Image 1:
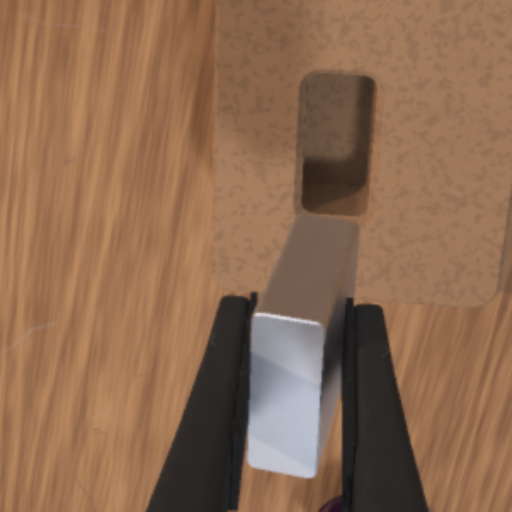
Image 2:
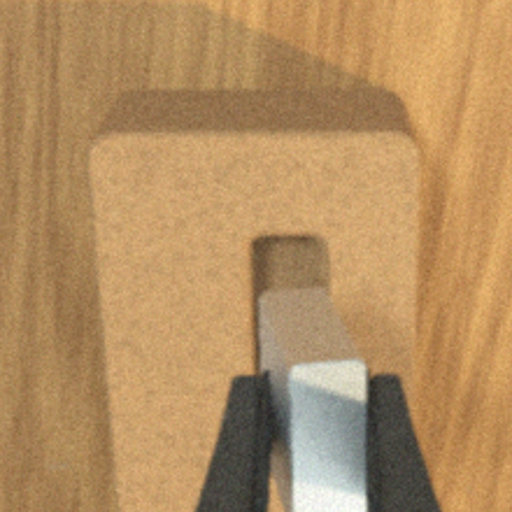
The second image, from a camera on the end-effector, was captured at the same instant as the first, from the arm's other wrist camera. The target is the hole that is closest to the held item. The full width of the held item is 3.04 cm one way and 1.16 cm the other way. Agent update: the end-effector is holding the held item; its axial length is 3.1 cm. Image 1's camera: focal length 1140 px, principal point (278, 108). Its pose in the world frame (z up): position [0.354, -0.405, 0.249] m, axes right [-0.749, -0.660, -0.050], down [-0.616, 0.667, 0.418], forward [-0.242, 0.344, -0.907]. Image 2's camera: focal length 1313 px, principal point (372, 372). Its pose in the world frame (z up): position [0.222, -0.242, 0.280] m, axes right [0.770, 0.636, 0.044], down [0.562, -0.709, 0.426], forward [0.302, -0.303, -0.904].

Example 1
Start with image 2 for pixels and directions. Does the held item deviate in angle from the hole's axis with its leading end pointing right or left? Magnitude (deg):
Left, 10.2°
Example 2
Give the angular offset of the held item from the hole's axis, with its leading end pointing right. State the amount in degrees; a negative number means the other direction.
-10.2
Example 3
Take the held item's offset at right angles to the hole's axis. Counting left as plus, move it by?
1.8 mm
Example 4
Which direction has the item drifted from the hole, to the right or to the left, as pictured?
It has drifted to the right.
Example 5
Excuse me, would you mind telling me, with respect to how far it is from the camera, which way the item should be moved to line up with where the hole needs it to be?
Farther from the camera
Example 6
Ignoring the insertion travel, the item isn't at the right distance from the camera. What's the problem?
It's too close to the camera.
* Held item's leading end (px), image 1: (322, 289)
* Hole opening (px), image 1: (338, 150)
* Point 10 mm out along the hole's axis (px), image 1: (338, 172)
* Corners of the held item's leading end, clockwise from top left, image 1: (294, 211), (360, 221), (349, 363), (287, 352)
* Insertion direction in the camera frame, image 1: [0.05, -0.42, 0.91]
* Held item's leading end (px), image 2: (294, 371)
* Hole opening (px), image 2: (286, 315)
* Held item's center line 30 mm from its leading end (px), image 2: (328, 452)
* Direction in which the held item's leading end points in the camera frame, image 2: [-0.22, -0.41, 0.89]
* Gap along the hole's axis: 41.5 mm
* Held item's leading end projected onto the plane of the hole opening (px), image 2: (296, 283)
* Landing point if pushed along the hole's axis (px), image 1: (325, 179)
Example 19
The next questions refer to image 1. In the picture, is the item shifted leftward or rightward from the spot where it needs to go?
It's shifted leftward.
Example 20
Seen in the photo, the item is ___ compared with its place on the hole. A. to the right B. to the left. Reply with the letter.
B
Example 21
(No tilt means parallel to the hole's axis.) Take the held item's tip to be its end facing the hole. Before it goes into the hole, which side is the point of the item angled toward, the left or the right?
It's angled toward the right.
